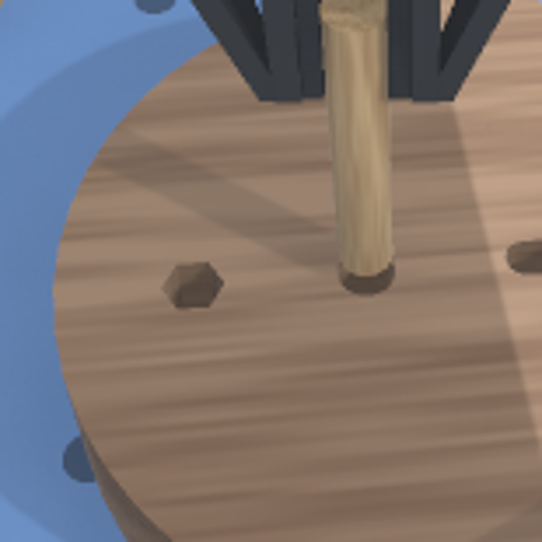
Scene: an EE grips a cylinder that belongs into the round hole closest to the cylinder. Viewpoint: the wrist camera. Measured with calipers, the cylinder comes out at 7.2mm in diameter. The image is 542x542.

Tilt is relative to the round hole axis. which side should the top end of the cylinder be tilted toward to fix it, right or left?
right
